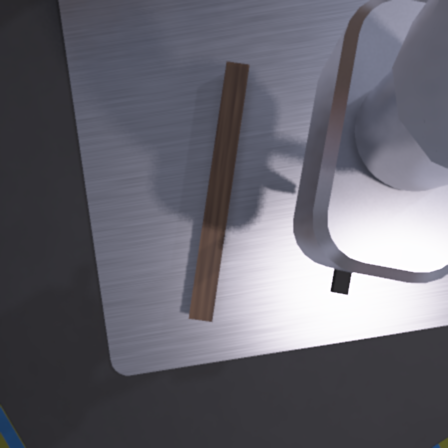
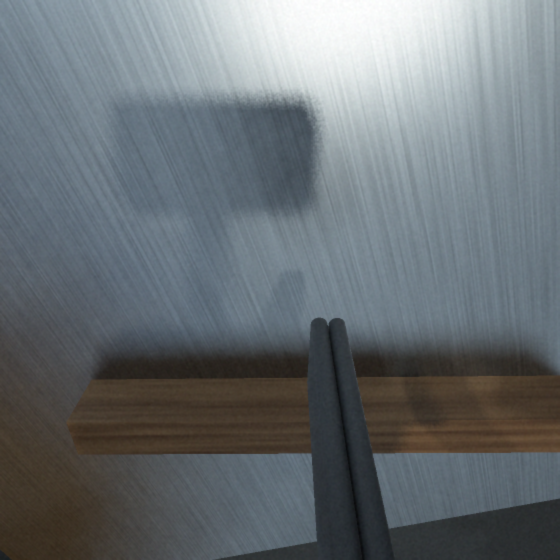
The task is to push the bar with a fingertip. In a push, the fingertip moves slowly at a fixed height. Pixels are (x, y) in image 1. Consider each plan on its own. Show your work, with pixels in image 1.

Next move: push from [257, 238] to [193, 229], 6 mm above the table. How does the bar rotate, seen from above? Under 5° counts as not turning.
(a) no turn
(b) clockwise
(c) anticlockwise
Center of mass: [219, 191]
Looking along the push, its line passes 35 mm left of the center of mass.
Pushing on the left turns it clockwise.
Answer: b

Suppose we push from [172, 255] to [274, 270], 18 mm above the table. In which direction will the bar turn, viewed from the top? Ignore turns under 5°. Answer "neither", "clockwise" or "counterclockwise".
Center of mass: [219, 191]
Looking along the push, its line passes 59 mm right of the center of mass.
Pushing on the right turns it counterclockwise.
Answer: counterclockwise

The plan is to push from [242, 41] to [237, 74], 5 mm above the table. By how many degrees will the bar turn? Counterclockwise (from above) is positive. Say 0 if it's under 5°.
Center of mass: [219, 191]
The line of the push goes through the center of mass.
That leaves almost no lever to turn it.
Answer: 0

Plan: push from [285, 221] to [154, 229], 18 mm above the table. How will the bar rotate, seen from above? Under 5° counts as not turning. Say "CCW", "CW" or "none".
Center of mass: [219, 191]
Looking along the push, its line passes 29 mm left of the center of mass.
Pushing on the left turns it clockwise.
Answer: CW

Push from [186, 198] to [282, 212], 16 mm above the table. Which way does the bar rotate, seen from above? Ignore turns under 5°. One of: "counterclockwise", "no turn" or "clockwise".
Center of mass: [219, 191]
Looking along the push, its line passes 10 mm right of the center of mass.
Pushing on the right turns it counterclockwise.
Answer: counterclockwise

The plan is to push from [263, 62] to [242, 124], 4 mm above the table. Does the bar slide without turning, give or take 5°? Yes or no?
Center of mass: [219, 191]
The line of the push goes through the center of mass.
That leaves almost no lever to turn it.
Answer: Yes
